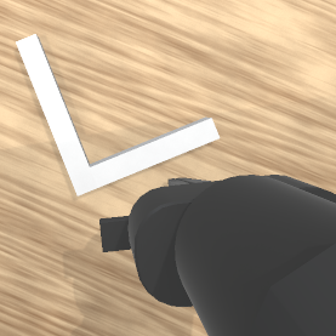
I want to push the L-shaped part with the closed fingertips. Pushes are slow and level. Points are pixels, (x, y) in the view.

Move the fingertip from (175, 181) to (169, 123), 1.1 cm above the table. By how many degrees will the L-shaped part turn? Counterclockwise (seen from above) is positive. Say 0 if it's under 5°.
18
